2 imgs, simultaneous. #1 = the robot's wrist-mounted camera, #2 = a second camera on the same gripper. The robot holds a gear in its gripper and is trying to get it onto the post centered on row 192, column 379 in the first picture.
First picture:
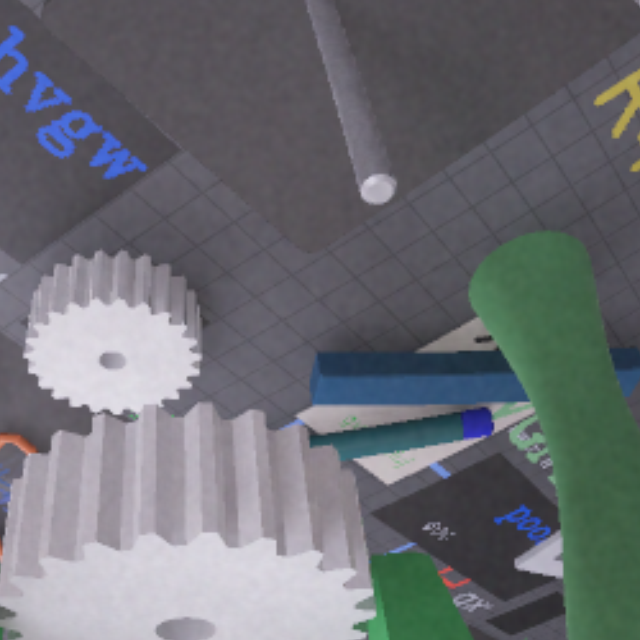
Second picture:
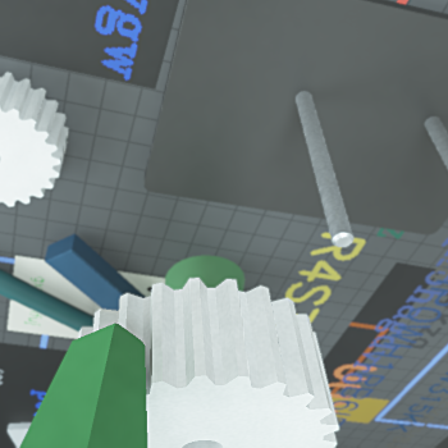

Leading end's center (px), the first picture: [184, 513]
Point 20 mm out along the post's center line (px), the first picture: [406, 286]
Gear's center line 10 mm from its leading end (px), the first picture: [185, 575]
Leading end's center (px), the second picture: [196, 356]
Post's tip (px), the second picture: [343, 242]
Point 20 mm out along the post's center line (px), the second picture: [361, 307]
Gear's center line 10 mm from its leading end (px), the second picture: [198, 404]
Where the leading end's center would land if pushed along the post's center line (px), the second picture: [194, 219]
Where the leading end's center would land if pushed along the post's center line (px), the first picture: [182, 322]
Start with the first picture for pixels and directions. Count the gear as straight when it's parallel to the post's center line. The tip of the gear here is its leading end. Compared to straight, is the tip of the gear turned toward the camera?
No
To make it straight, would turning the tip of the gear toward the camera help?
Yes
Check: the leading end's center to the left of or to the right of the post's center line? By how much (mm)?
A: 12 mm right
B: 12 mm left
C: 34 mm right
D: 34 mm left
D
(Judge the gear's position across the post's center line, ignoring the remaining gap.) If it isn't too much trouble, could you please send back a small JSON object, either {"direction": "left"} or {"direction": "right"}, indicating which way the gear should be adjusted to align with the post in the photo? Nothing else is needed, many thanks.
{"direction": "right"}
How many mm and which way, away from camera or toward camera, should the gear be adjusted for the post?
22 mm toward the camera.
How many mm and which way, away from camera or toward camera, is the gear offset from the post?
22 mm away from the camera.
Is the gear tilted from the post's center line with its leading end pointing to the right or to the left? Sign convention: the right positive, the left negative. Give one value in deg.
0
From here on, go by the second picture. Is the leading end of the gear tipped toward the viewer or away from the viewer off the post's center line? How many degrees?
1 deg away
